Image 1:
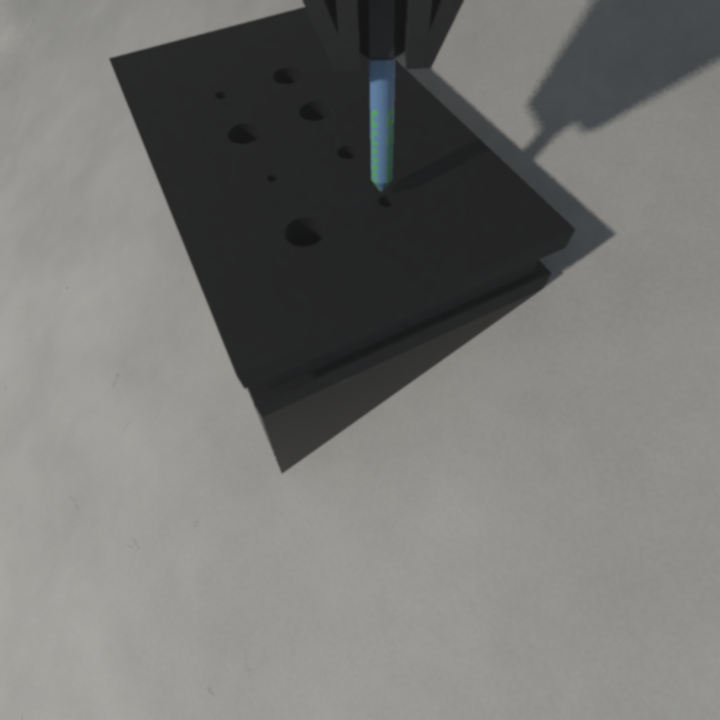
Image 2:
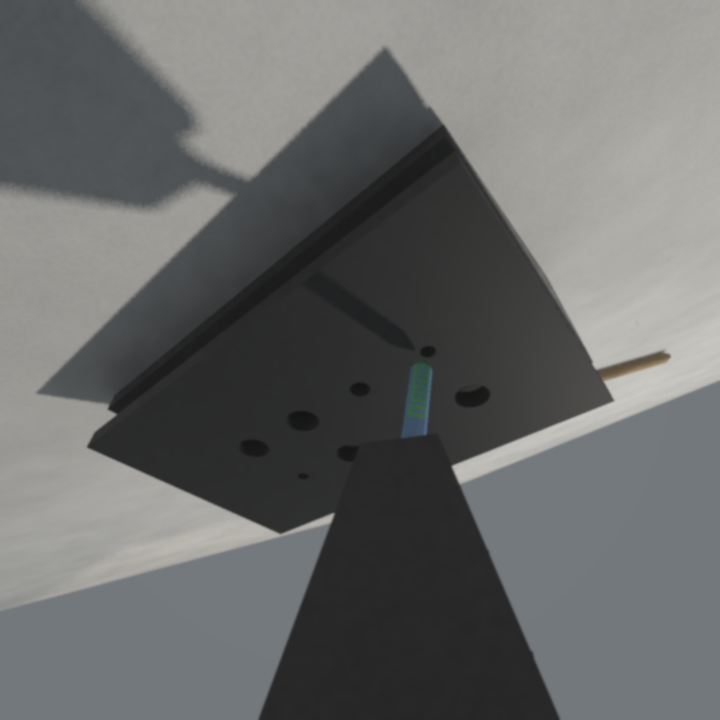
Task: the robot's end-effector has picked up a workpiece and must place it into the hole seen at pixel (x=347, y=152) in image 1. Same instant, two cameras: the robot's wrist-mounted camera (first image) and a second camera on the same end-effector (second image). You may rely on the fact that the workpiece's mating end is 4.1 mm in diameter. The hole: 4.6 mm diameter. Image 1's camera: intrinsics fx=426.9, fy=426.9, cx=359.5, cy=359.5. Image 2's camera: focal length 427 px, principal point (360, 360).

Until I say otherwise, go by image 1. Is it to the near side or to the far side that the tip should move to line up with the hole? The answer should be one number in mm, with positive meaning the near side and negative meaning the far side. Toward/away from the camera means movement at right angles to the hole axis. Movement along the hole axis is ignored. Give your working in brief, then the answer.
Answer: Image 1: tip at (381, 190), hole at (347, 152)
Image 2: tip at (422, 361), hole at (360, 389)
Let g be the gap along the axis, d the offset away from image 1's camera, and s the offset to the right in image 1
s ≈ 6.9 mm
In image 1 it looks -7.1 mm out along the axis: 0.82 g + 0.57 d - 0.02 s = -7.1
In image 2 it looks 12.4 mm across the axis (right is positive): -0.97 d - 0.24 s = 12.4
Solving: g = 1.6 mm, d = -14.5 mm
Answer: -14.5

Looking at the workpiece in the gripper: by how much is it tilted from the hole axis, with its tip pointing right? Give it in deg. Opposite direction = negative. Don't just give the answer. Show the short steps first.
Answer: Tip at (381, 190)
20 mm back along its center line: (382, 73)
If it were straight, that would be at (383, 84)
The difference has a component of 0.6 px left
At about 6.24 px/mm, that's 0.6 / 6.24 = 0.1 mm
Its rear end leans asin(0.1 / 20) = 0° that way
Answer: 0

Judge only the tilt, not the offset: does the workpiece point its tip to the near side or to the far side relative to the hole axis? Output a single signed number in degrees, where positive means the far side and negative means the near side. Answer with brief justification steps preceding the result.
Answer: If it were straight, the workpiece would be seen about 51° from end-on
It's seen about 62° from end-on
Its rear end leans 62 - 51 = 11° to the far side, so its tip points to the near side
Answer: -11
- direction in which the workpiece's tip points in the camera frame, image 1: [0.04, 0.64, 0.77]
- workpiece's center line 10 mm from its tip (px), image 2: (417, 400)
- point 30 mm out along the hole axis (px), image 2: (359, 522)
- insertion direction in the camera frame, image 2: [0.00, -0.70, 0.71]
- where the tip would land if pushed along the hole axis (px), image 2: (421, 355)
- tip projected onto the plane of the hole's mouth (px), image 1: (381, 196)

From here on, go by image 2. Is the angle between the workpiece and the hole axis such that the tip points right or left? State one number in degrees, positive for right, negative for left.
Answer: 11

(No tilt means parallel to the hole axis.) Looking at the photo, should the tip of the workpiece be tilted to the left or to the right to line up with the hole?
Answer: To the left.
